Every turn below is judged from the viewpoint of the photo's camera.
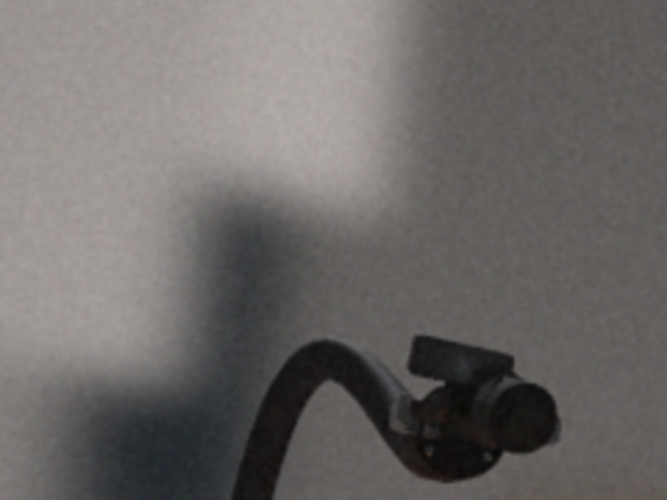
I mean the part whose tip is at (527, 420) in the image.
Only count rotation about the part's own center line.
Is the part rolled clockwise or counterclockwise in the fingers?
Clockwise

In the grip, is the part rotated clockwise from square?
Yes
